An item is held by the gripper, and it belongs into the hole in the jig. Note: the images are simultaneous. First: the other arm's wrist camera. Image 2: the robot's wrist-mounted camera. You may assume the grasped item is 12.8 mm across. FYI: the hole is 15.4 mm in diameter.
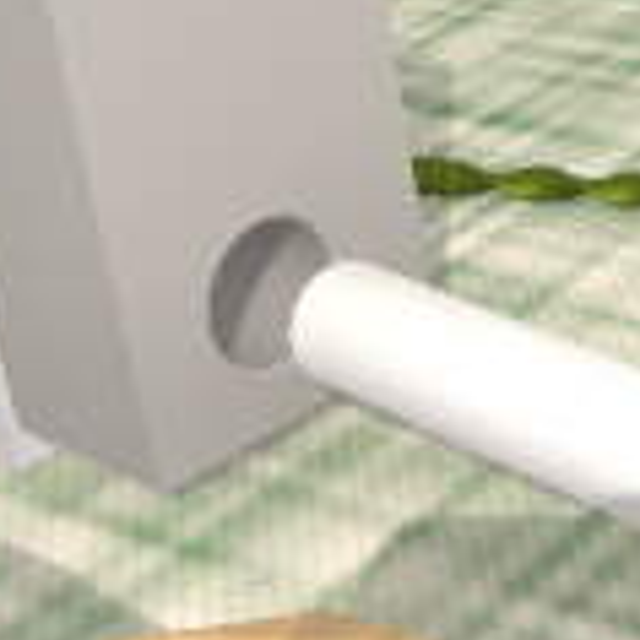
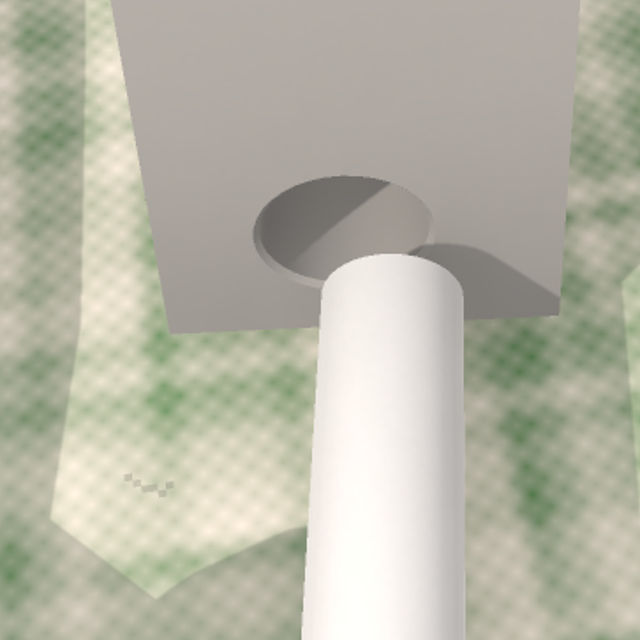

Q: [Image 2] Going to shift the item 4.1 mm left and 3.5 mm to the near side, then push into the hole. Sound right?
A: No. Swing the item's back end 3 deg right, pivoting on its leading end. Then make that move, and push it straight in.
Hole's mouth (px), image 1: (275, 295)
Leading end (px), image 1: (343, 321)
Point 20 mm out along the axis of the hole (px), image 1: (417, 346)
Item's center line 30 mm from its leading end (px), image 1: (552, 409)
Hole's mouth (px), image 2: (344, 234)
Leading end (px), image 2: (392, 297)
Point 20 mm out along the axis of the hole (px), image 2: (349, 425)
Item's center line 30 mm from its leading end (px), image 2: (384, 606)
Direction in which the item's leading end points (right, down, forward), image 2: [0.00, -0.70, 0.71]
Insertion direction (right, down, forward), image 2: [-0.06, -0.71, 0.71]
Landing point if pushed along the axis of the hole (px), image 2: (390, 256)
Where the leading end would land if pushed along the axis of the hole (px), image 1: (312, 310)

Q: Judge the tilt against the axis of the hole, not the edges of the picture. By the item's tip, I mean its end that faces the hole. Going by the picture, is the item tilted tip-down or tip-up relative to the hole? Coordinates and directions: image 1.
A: tip-up

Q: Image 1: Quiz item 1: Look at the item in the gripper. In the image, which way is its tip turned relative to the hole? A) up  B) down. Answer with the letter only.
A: A

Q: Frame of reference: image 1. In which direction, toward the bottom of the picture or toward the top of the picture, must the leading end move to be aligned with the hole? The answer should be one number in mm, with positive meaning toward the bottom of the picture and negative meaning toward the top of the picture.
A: -0.1
